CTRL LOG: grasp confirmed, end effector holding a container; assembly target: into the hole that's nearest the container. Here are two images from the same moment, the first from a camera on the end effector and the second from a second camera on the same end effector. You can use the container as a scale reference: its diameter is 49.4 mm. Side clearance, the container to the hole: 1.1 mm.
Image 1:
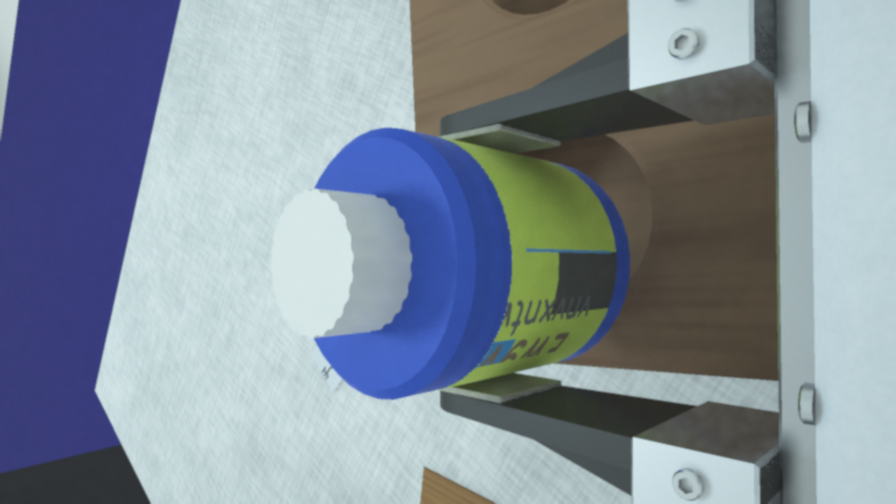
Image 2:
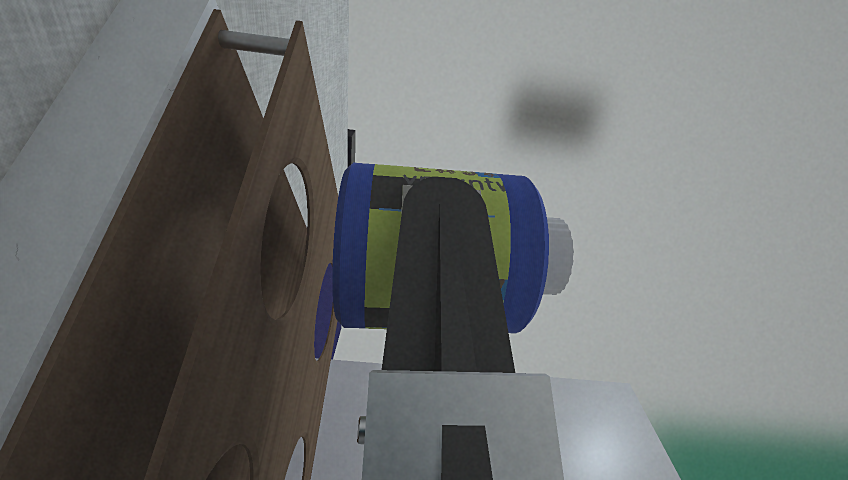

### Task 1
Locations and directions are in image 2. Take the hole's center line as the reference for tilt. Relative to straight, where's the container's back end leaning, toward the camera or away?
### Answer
It's leaning away from the camera.

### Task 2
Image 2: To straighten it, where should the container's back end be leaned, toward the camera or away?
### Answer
It should be leaned toward the camera.

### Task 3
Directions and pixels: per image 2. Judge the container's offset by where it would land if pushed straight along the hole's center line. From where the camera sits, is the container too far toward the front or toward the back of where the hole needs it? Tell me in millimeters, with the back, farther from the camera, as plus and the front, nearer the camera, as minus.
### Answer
-13.1 mm

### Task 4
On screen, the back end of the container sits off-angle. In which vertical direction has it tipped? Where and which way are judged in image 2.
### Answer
Up

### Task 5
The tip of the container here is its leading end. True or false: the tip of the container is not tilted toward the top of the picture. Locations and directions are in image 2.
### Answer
True

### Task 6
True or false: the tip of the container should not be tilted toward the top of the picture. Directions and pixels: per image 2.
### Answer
False

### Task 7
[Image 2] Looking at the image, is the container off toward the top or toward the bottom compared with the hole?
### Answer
It's off toward the top of the image.

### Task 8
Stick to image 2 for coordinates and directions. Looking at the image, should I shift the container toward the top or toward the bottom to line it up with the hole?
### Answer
Shift it toward the bottom of the image.

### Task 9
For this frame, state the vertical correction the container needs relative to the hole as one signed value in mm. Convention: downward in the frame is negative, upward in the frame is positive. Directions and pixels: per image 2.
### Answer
-0.8 mm
